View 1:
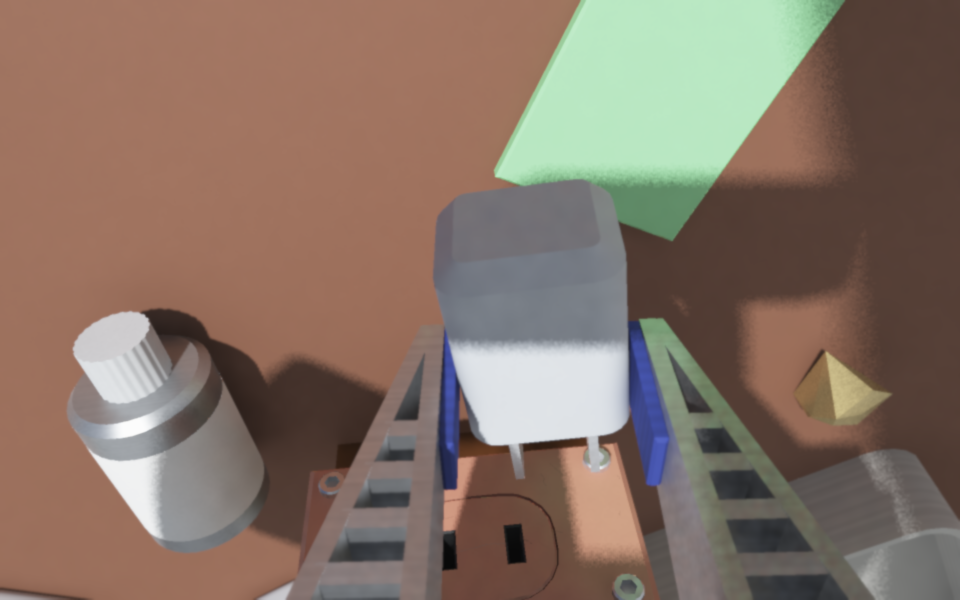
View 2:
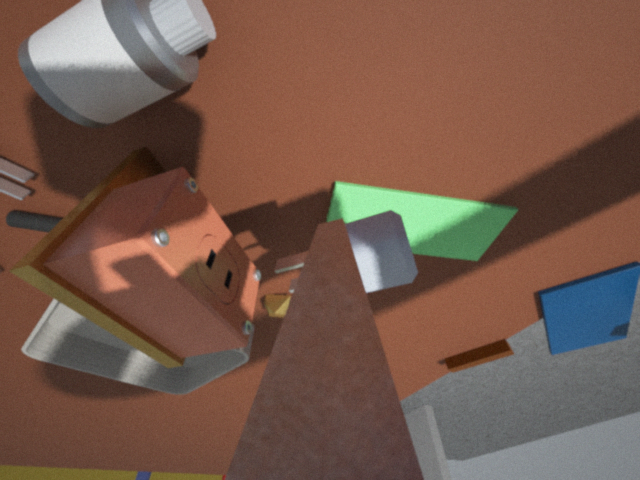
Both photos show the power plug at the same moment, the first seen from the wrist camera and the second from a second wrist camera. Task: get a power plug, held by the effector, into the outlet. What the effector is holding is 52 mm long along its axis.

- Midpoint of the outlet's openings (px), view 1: [480, 546]
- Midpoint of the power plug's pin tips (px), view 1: [556, 461]
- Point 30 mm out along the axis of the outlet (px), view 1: [471, 442]
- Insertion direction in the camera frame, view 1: [0.05, 0.77, 0.64]
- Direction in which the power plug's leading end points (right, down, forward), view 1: [0.15, 0.73, 0.67]
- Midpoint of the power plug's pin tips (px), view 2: [283, 276]
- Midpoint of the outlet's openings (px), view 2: [220, 269]
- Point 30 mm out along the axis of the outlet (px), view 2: [291, 252]
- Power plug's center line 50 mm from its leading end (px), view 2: [403, 245]
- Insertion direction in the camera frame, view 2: [-0.95, 0.23, 0.20]
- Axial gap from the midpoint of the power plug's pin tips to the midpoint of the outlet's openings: 21 mm
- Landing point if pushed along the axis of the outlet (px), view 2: [239, 286]
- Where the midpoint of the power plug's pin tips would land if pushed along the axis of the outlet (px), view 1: [555, 529]

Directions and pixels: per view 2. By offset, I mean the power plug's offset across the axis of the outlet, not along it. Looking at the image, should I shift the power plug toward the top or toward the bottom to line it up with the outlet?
Shift it toward the top of the image.

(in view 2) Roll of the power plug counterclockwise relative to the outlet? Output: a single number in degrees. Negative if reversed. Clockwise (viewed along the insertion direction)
-4

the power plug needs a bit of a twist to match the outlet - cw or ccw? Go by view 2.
ccw

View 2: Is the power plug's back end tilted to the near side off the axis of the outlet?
Yes

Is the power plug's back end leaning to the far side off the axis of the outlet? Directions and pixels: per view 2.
No

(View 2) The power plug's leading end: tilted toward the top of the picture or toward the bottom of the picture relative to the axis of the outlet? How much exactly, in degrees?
Down, 2°

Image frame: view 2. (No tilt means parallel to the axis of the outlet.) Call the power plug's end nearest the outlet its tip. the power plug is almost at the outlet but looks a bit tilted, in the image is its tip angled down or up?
its tip is angled down.

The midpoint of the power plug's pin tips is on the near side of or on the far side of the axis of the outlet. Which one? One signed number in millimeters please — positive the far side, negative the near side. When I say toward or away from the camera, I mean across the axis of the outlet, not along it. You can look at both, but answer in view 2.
12

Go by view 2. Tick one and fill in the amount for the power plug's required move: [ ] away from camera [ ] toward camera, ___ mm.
Toward camera, 12 mm
